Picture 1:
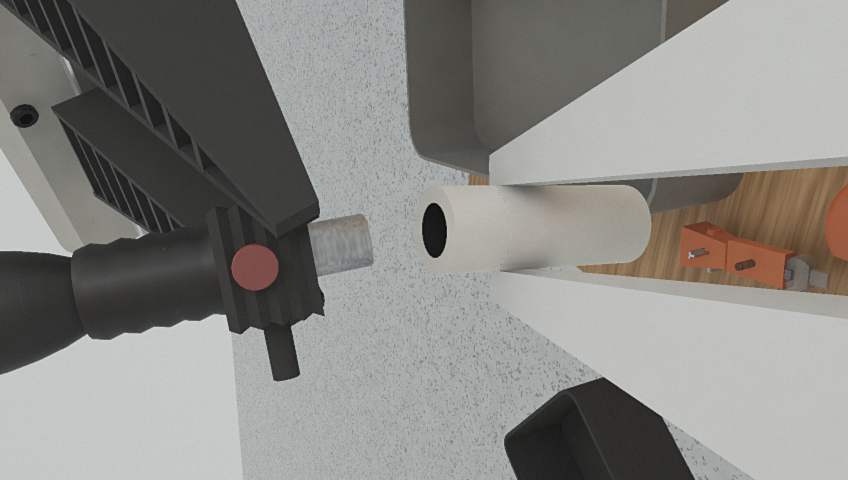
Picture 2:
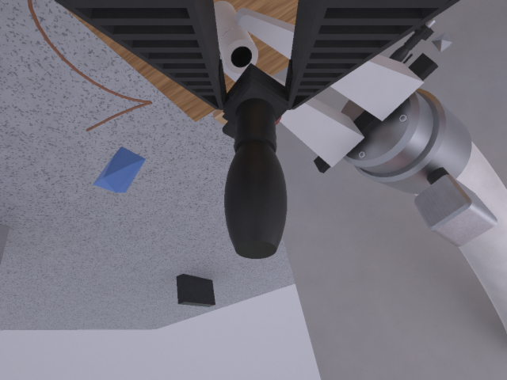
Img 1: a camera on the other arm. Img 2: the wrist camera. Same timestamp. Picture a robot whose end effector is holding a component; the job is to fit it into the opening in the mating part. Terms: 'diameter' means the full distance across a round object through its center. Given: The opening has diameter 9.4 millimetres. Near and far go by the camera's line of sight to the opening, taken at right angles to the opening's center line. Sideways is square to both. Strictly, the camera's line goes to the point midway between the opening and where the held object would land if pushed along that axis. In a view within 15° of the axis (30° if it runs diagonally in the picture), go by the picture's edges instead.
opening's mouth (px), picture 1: [434, 230]
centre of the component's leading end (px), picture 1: [367, 239]
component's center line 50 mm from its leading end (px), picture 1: [22, 306]
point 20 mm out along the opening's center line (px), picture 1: [320, 234]
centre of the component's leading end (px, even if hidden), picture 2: [255, 79]
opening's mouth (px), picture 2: [241, 57]
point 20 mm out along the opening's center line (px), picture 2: [254, 82]
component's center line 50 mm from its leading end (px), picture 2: [255, 171]
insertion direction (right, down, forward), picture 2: [-0.27, -0.76, 0.59]
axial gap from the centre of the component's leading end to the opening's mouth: 13.5 mm
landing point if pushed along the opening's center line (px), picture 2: [246, 62]
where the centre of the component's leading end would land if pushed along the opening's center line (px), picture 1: [443, 236]
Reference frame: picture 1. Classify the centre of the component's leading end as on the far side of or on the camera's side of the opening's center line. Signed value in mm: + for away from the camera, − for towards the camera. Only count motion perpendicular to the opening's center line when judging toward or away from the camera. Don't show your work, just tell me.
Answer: -3.4
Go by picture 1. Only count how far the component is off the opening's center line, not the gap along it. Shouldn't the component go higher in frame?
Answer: Yes
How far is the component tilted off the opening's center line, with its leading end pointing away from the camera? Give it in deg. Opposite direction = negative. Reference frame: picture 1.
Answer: -13
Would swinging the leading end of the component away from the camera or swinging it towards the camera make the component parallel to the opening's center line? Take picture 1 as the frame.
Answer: away
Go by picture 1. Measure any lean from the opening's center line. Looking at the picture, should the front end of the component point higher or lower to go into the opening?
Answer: lower
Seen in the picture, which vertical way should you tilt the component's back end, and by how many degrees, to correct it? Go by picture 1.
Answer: Up, 9°
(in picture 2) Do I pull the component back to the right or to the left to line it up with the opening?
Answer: left
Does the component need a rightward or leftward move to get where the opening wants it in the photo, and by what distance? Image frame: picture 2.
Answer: Leftward, 0.9 mm
